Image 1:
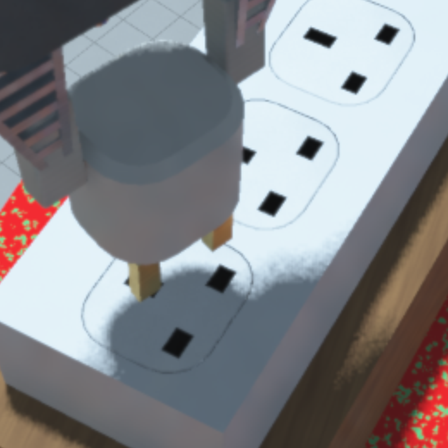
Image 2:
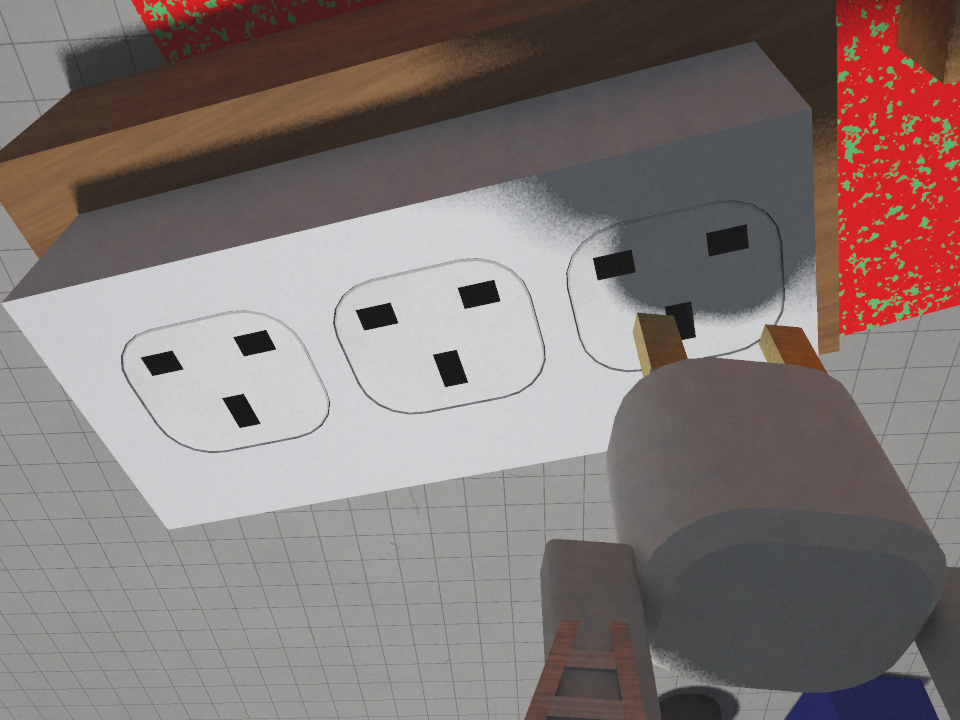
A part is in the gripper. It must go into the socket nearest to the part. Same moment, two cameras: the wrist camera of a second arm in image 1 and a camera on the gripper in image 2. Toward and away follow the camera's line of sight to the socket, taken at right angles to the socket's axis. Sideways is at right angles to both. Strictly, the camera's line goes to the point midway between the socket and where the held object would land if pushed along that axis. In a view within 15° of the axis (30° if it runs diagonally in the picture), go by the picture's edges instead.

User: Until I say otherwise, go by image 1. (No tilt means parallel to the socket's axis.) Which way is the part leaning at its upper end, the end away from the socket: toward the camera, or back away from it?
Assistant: Toward the camera
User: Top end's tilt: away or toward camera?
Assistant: toward
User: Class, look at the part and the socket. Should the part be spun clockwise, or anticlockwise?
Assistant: anticlockwise
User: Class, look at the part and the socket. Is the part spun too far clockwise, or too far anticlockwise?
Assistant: clockwise
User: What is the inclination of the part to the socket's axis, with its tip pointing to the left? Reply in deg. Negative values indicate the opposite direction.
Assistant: 3
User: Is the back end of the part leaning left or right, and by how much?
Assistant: Right, 3°
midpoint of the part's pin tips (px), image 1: (157, 239)
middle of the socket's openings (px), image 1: (168, 295)
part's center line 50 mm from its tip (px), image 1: (152, 113)
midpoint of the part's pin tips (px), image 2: (702, 373)
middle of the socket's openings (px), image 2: (676, 292)
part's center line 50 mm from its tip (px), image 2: (780, 597)
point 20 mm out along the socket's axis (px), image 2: (695, 352)
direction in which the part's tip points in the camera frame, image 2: [0.03, -0.55, 0.83]
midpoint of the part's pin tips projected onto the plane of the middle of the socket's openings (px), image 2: (677, 296)
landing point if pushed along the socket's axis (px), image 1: (164, 294)
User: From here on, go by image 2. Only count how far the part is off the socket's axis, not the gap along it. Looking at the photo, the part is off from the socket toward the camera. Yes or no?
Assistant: No
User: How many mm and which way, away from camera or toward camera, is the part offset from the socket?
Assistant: 1.0 mm away from the camera.
